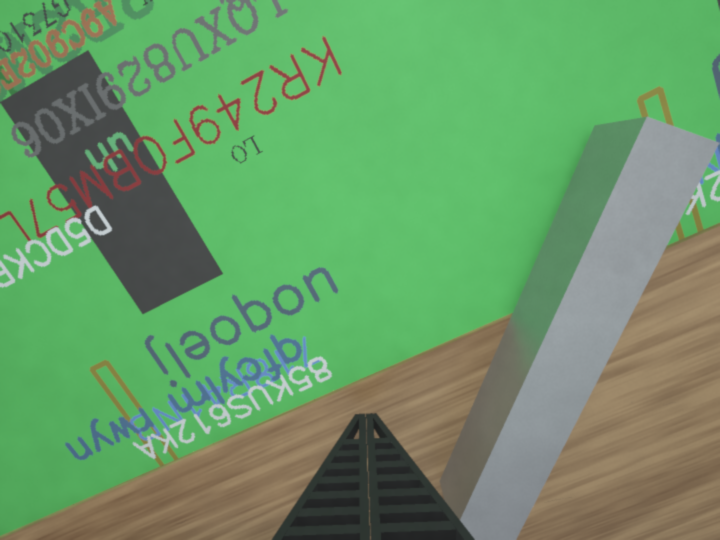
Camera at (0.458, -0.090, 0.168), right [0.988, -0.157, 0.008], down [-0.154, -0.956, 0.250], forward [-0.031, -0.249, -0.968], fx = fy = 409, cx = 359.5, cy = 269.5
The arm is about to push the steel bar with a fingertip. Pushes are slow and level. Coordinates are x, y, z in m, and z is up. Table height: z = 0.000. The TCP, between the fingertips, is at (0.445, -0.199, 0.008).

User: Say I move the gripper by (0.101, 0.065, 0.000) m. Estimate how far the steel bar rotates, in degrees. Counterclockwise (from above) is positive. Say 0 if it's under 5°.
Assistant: -13

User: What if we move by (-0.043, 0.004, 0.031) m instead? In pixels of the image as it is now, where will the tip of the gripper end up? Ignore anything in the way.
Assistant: (253, 474)

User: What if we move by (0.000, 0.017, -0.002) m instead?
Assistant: (359, 381)
